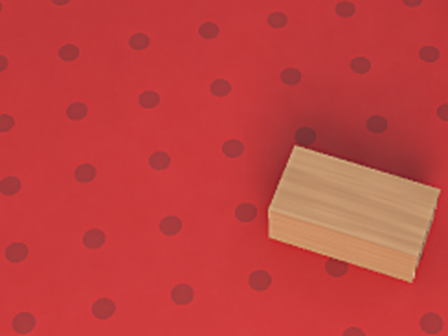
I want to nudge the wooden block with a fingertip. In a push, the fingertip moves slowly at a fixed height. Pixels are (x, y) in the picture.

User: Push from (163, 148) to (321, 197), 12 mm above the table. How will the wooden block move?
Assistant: It slides along with almost no turn.
